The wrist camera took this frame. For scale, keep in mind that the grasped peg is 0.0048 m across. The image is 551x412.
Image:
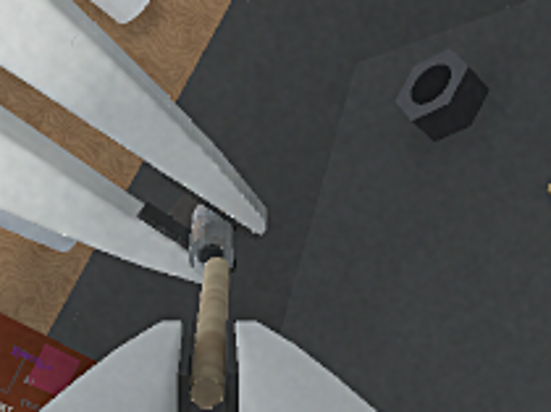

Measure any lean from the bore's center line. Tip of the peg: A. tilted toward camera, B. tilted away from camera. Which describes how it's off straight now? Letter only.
B
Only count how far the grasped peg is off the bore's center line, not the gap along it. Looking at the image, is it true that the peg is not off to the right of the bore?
No
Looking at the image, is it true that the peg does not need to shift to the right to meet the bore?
Yes
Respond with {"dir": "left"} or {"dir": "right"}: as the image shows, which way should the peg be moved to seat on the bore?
{"dir": "left"}
